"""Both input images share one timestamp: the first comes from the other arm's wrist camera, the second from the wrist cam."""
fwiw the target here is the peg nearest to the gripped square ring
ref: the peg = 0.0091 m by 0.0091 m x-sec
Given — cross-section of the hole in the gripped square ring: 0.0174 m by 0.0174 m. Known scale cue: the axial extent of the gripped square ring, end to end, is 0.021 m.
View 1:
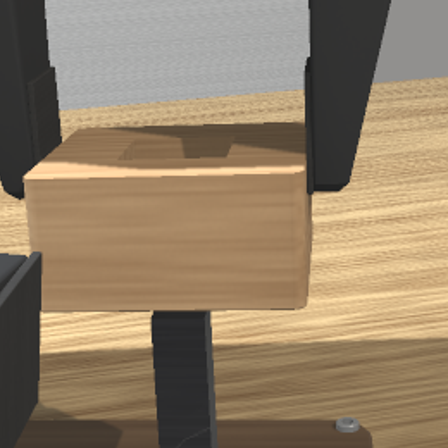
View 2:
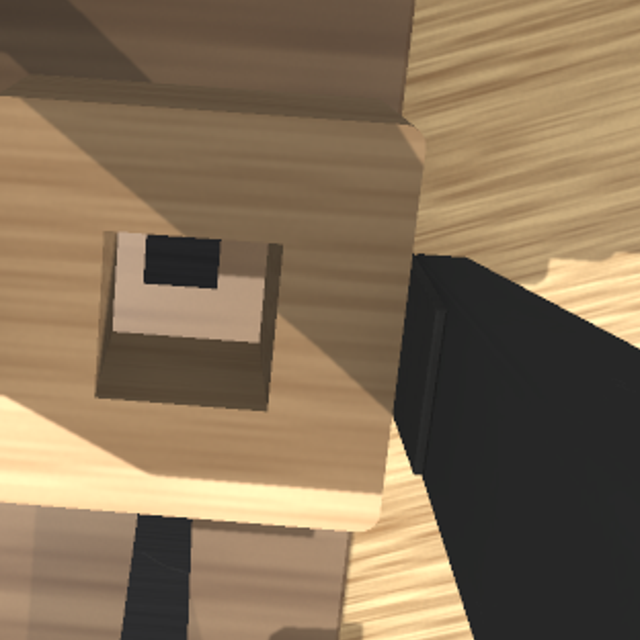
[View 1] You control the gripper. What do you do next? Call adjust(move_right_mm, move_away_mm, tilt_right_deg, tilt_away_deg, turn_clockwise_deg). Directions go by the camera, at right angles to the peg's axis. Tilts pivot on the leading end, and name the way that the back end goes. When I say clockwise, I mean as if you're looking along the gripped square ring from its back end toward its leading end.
adjust(-1.1, 0.2, 0, 0, 0)
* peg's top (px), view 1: (180, 309)
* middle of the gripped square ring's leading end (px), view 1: (185, 270)
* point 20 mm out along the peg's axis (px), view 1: (173, 195)
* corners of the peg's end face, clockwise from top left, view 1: (158, 301), (210, 300), (204, 318), (150, 318)
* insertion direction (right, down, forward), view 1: [0.05, 0.95, 0.30]
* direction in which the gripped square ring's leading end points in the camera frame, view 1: [0.05, 0.95, 0.30]
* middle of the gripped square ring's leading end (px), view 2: (190, 266)
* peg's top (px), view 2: (182, 250)
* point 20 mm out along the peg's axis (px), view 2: (177, 298)
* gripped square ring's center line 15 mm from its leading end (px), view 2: (188, 304)
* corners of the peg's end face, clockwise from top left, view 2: (147, 211), (223, 217), (217, 289), (143, 283)
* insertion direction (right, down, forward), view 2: [0.05, -0.24, 0.97]
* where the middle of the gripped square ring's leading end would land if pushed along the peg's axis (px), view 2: (192, 251)
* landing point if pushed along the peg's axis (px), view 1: (187, 309)

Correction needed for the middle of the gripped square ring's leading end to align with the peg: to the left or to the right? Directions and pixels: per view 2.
left

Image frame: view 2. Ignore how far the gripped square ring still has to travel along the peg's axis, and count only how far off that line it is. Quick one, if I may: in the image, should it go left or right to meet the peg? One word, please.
left
